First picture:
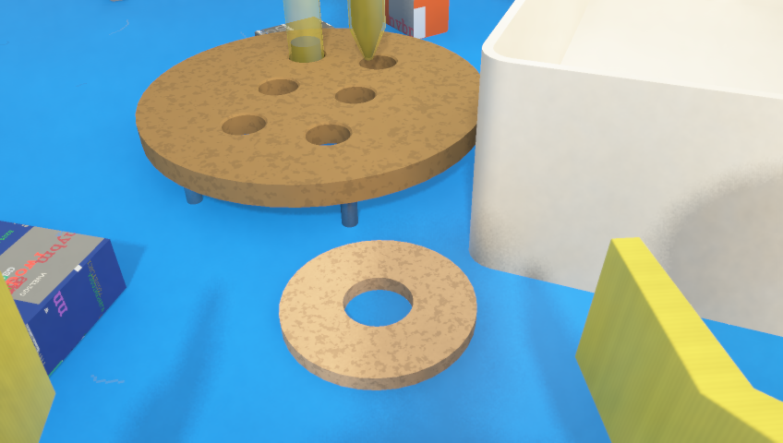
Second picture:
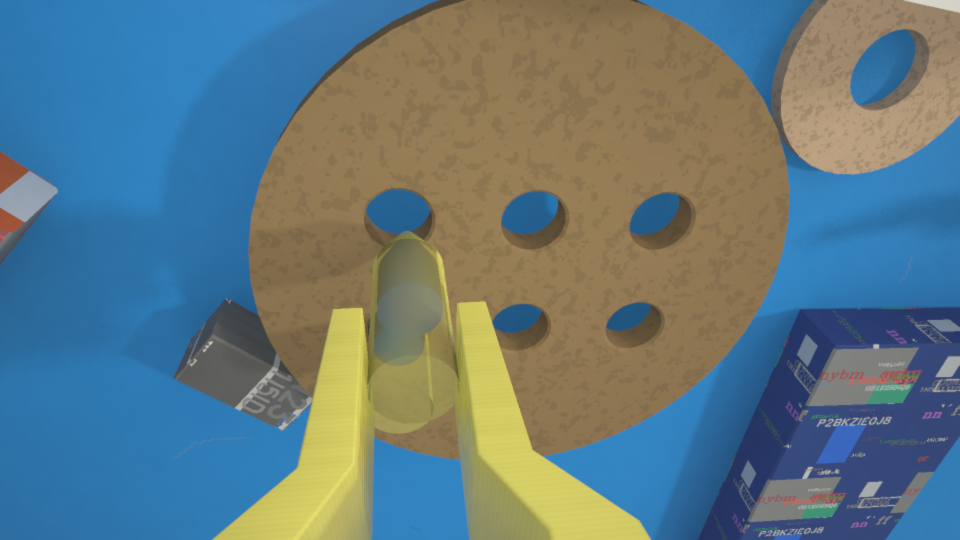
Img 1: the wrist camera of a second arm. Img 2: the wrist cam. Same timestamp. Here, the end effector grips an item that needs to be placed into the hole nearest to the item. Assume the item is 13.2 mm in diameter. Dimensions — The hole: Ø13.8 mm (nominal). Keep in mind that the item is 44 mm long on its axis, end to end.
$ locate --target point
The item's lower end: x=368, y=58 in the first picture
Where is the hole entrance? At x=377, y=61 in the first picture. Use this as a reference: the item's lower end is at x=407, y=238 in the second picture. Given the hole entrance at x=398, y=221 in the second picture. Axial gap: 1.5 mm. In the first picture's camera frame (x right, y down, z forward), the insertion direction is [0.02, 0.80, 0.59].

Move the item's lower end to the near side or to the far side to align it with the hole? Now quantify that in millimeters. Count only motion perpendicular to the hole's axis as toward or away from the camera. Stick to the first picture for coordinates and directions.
0.8 mm to the far side
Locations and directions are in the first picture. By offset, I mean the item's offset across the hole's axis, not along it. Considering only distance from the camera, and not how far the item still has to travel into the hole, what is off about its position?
It is too close to the camera
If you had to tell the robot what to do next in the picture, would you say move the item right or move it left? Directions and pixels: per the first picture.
I'd say move it right.
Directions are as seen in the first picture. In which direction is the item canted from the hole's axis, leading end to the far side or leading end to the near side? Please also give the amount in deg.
0 deg
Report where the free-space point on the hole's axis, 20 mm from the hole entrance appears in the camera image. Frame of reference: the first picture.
x=375, y=7
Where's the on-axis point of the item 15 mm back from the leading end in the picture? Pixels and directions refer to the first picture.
x=366, y=18
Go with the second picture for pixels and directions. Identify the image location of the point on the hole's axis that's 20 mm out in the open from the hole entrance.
x=399, y=275
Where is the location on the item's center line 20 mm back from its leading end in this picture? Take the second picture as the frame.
x=409, y=293
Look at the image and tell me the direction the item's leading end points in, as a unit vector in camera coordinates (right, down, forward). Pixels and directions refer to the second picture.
[-0.12, -0.54, 0.83]
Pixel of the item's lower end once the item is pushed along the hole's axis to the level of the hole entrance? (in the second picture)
x=406, y=234
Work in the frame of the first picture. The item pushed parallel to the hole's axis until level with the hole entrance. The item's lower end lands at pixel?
x=368, y=62
